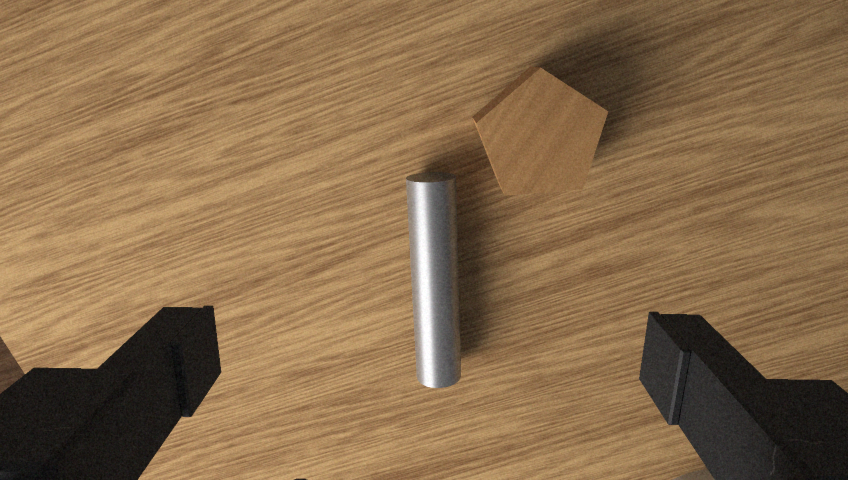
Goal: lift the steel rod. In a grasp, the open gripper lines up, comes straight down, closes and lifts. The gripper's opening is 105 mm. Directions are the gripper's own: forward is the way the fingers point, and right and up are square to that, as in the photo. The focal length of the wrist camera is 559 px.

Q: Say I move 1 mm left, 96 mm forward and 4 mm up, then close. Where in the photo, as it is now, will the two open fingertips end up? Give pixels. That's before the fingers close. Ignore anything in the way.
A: [301, 217] and [558, 220]

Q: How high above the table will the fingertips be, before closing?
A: 8 mm

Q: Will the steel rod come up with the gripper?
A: Yes
